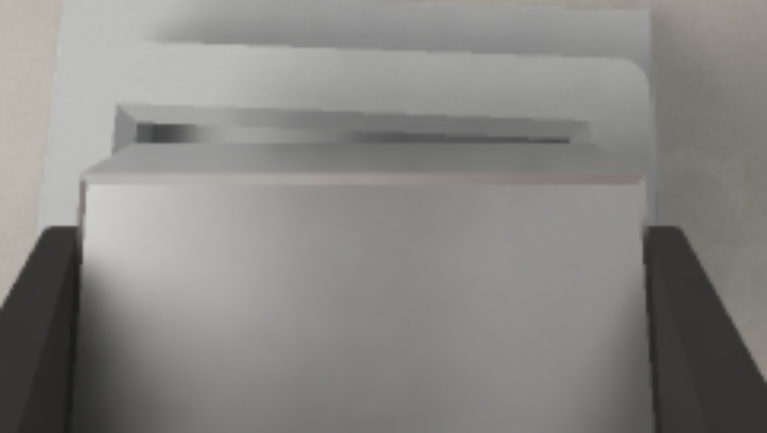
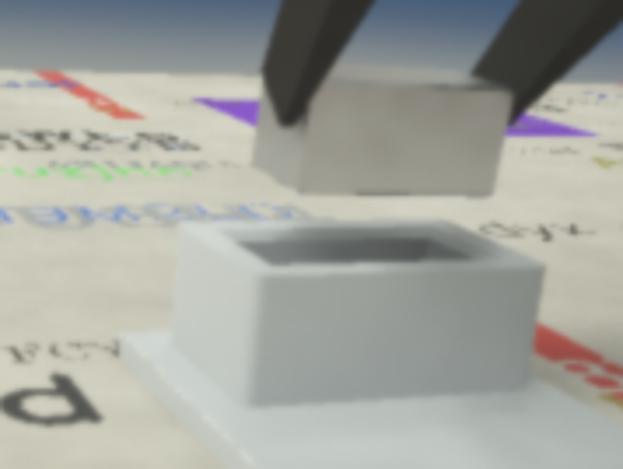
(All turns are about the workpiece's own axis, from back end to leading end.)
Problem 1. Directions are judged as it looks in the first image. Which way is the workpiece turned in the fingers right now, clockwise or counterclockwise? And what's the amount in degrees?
0 degrees
